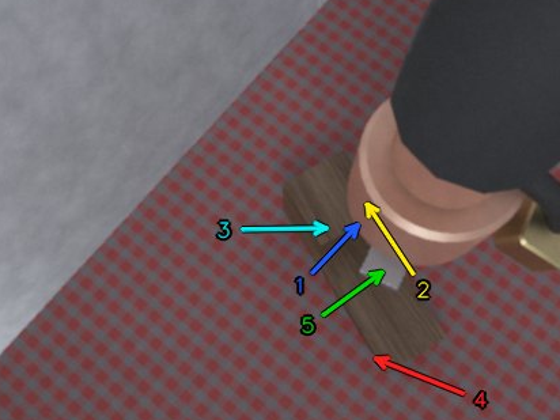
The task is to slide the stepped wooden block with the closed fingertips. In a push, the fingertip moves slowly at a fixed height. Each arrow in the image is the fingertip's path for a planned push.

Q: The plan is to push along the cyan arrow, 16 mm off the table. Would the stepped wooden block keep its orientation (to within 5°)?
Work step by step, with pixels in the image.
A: The push goes from (242, 229) to (326, 228).
In the image, it goes mostly right.
The center of mass is at (345, 238).
The push's line passes above the center of mass.
Pushing right, above the center of mass, turns it clockwise.
Answer: No
